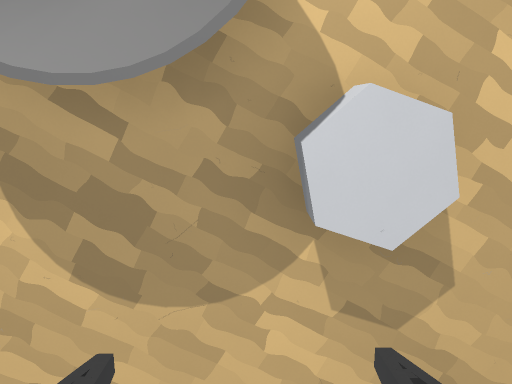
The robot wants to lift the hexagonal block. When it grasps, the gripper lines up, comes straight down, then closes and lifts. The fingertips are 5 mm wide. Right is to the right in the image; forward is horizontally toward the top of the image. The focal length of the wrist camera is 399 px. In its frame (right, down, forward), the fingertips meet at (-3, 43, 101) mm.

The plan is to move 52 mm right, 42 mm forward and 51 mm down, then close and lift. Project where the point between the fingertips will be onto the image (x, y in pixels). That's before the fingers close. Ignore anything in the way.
(388, 165)

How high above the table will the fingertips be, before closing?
27 mm

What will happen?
The fingers miss it, and close on air.

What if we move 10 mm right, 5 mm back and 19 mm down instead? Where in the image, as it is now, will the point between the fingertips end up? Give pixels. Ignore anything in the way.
(279, 334)
